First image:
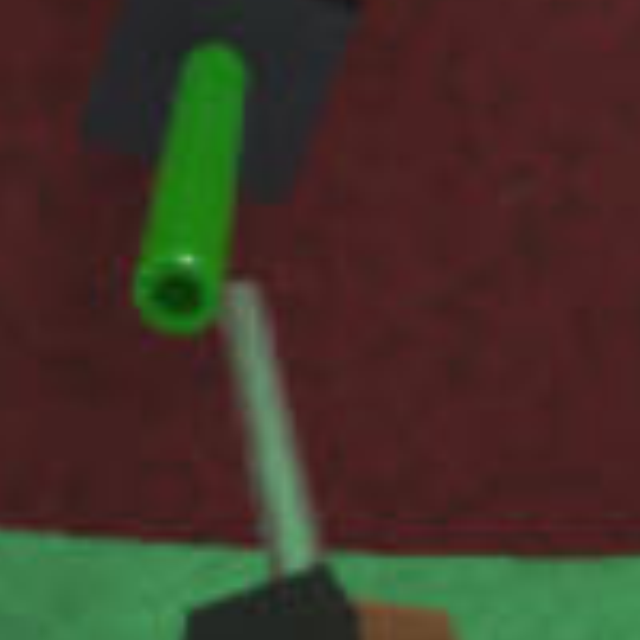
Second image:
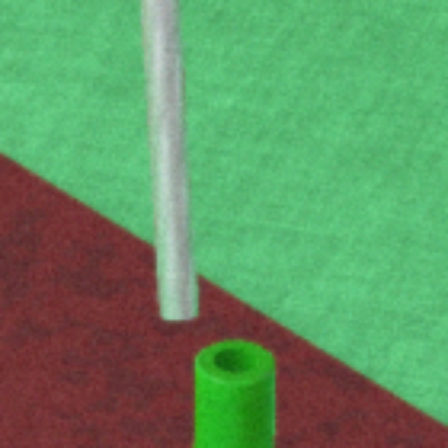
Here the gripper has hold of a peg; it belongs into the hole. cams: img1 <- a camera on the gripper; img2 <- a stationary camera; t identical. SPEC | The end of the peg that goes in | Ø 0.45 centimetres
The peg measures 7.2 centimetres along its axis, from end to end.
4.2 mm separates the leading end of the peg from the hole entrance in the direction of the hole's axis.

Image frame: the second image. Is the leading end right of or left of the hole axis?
Left

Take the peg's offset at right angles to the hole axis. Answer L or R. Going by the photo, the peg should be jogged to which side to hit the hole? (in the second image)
R

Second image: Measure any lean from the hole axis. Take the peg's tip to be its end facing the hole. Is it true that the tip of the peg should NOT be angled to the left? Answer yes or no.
no

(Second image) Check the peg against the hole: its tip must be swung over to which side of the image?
Left

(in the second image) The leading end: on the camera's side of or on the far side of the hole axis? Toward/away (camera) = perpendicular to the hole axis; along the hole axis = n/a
Far side

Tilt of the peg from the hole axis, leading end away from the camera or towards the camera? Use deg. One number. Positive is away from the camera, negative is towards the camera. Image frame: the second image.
-8.3

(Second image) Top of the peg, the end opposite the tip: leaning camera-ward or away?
Away

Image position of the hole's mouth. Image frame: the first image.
(177, 296)

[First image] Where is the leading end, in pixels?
(240, 297)

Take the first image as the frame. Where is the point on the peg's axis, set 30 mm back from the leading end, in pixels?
(280, 490)

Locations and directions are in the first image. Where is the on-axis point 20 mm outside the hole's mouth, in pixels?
(161, 404)

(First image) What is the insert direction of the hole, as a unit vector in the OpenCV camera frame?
[-0.08, -0.29, 0.95]

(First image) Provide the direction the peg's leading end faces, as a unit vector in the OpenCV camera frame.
[-0.22, -0.34, 0.91]

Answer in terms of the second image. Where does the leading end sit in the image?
(179, 314)

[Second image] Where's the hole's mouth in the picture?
(235, 360)

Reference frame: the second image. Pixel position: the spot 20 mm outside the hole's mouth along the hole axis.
(237, 211)

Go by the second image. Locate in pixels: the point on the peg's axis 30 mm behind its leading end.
(164, 71)

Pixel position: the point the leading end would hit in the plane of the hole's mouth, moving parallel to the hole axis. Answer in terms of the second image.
(179, 345)

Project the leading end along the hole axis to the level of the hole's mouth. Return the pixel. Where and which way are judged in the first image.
(242, 277)

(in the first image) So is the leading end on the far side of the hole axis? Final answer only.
No

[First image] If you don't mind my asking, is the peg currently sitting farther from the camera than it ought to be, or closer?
closer

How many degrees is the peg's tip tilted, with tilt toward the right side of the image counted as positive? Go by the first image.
-8.8°

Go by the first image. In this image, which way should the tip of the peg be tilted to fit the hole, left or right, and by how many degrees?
Right, 8.8 degrees
